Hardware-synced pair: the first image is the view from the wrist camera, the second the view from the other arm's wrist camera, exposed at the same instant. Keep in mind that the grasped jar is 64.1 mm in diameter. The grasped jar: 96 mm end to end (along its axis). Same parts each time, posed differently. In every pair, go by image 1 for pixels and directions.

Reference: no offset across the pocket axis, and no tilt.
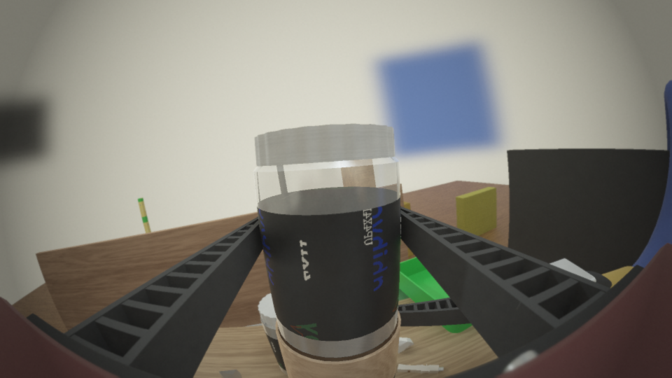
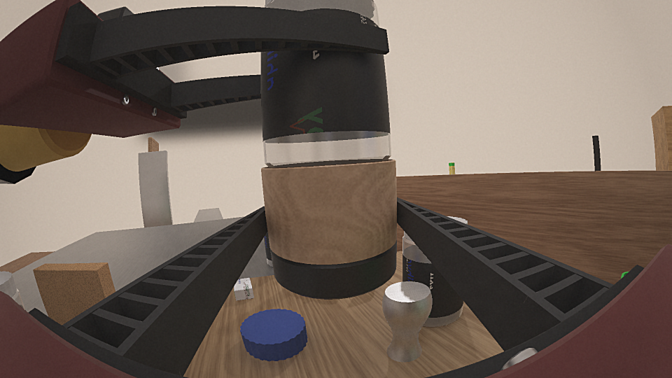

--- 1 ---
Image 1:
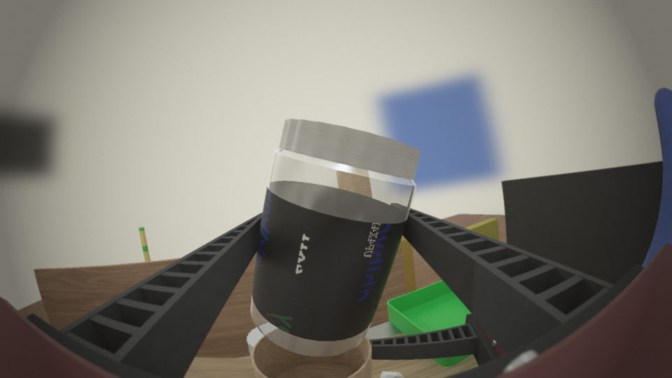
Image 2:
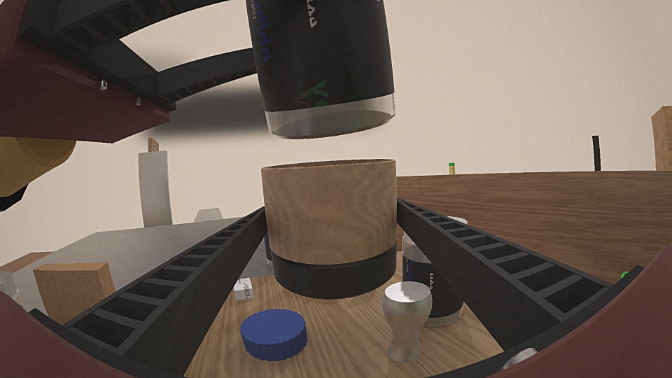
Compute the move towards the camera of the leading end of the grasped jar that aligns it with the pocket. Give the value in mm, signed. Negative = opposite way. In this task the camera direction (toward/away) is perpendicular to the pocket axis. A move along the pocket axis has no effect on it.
3
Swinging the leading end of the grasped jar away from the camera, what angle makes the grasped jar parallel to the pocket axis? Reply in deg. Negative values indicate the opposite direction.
-11.9
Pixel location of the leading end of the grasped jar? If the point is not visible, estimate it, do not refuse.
(309, 315)
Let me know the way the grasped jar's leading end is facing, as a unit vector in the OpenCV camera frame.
[-0.23, 0.96, 0.15]
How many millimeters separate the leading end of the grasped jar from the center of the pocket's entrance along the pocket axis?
21 mm

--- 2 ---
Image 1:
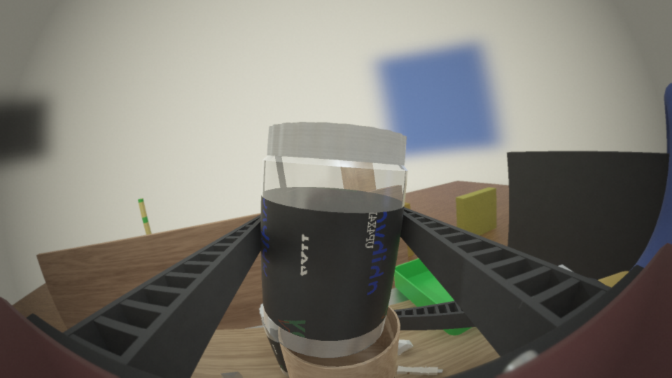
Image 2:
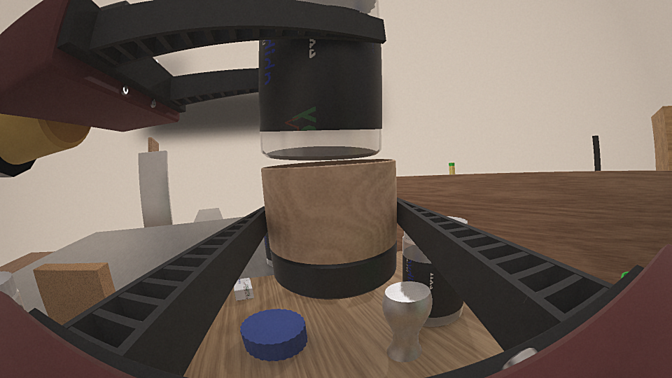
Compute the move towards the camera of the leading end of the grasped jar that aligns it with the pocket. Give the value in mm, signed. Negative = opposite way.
-1
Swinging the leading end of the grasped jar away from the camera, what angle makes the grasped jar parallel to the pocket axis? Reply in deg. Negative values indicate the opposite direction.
0.4
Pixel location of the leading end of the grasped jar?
(324, 318)
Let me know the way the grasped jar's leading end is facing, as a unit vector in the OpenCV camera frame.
[-0.07, 0.99, 0.12]
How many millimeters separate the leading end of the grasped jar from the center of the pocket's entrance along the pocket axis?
6 mm

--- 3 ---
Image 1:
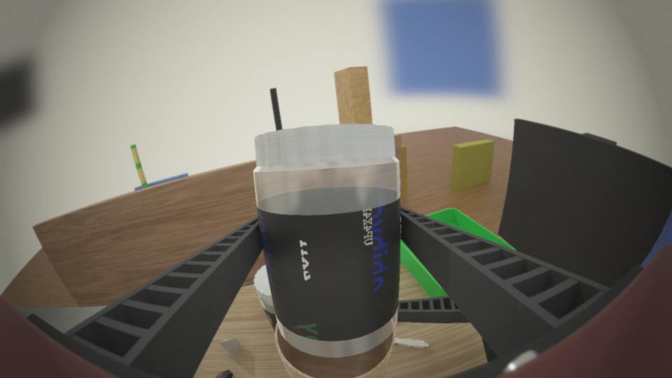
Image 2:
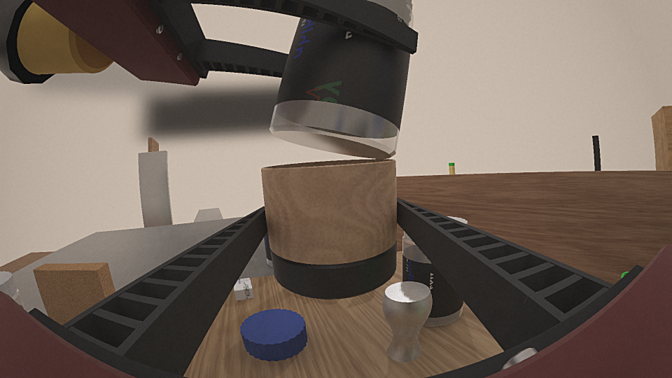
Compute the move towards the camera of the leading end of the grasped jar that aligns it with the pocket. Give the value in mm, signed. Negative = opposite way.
2
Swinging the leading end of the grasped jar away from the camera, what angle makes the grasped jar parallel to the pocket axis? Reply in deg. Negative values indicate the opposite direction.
15.4
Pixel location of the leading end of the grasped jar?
(337, 317)
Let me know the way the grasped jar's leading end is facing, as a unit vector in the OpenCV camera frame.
[0.06, 0.99, 0.14]
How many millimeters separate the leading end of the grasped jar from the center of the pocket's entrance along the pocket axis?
8 mm
